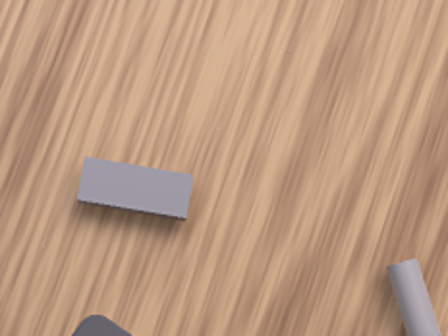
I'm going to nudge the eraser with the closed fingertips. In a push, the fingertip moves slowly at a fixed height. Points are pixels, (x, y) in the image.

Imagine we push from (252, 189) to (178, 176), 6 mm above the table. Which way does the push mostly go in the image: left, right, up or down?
left

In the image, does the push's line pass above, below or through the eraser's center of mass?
Above it

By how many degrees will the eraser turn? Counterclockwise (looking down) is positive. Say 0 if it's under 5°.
8
